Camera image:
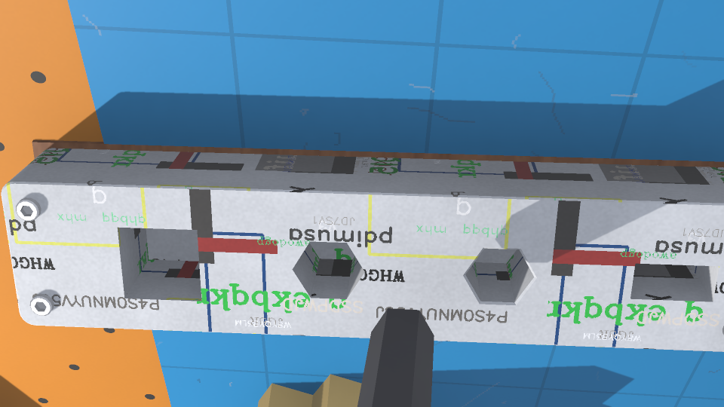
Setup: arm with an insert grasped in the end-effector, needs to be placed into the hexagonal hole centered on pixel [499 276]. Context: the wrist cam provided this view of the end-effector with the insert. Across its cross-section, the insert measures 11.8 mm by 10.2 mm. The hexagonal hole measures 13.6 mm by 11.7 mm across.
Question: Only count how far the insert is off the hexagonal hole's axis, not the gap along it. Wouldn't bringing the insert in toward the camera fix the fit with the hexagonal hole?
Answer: Yes

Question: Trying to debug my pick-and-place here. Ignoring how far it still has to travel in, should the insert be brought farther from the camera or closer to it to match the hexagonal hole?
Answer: Closer

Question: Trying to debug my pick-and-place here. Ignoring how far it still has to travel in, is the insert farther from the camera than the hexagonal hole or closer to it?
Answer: Farther

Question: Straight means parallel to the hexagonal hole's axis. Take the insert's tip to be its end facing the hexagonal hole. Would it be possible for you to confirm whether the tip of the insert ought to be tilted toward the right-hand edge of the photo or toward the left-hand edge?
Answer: It ought to be tilted toward the left-hand edge.

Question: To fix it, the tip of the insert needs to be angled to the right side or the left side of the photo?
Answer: It needs to be angled to the left side.

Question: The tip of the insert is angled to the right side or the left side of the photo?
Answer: It is angled to the right side.

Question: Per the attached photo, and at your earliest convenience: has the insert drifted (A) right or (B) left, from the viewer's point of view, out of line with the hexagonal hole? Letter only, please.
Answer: B

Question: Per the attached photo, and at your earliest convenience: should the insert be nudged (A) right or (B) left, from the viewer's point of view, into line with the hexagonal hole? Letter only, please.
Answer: A

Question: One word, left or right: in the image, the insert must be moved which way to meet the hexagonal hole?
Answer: right

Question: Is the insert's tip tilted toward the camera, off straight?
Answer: No.
